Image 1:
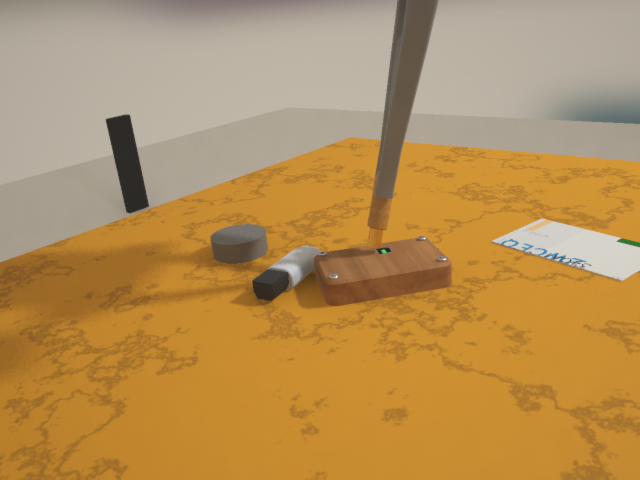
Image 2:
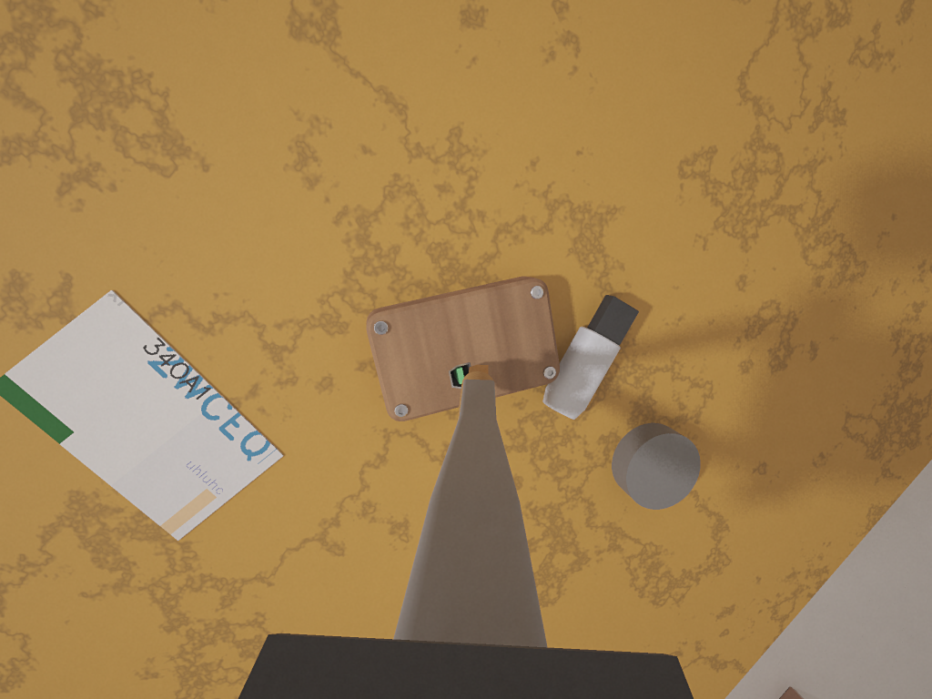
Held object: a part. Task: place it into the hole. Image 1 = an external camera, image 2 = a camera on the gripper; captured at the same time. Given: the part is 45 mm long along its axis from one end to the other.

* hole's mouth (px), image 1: (384, 250)
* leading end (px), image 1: (373, 247)
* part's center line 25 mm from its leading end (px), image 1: (380, 205)
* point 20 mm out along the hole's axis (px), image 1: (382, 218)
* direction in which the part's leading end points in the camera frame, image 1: [-0.15, 0.96, 0.23]
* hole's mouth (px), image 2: (461, 376)
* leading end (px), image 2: (478, 373)
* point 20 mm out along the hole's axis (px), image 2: (472, 391)
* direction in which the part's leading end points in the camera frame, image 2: [0.04, -0.36, 0.93]
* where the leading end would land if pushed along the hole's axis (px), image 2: (476, 371)
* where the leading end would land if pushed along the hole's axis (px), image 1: (373, 252)

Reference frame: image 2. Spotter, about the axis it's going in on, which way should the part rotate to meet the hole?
Counterclockwise

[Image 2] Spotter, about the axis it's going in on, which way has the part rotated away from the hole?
Clockwise

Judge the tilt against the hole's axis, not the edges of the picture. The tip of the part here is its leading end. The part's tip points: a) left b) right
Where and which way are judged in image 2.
b

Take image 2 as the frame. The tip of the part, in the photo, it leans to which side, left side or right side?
right

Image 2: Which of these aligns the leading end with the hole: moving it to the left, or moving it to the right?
left

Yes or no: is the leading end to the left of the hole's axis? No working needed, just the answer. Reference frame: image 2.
no

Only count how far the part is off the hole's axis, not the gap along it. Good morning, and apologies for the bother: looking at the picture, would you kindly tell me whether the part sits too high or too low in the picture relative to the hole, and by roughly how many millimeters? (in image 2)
Too high, by 2 mm

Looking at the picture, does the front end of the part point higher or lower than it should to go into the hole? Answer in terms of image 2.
higher

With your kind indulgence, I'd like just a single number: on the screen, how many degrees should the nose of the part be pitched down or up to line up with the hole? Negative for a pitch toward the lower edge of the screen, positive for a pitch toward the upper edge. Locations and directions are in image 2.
-9°

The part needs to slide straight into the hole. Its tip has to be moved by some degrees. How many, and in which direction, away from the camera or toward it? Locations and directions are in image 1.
9 degrees, away from the camera.

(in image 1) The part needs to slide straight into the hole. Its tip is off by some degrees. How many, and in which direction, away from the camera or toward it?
9 degrees, toward the camera.
